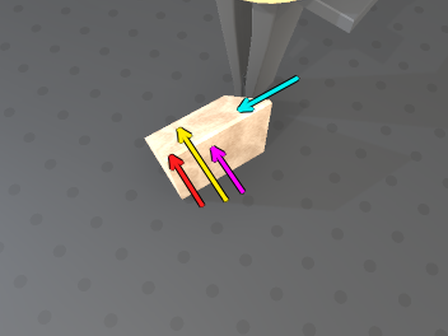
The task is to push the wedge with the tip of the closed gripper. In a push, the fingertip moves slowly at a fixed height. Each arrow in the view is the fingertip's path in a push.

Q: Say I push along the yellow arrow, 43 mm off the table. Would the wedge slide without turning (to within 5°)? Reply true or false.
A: false
